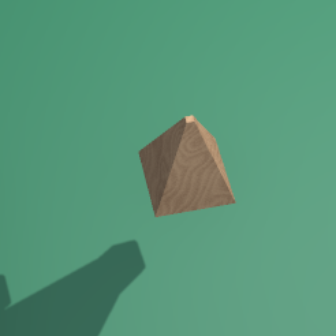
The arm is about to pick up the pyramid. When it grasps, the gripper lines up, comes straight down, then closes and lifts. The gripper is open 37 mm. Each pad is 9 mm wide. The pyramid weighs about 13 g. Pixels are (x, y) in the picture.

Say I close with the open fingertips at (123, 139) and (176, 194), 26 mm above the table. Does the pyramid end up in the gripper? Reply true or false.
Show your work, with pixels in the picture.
Way in: clear.
Between the pads: nothing. They close 5 mm to the side of it.
Answer: false
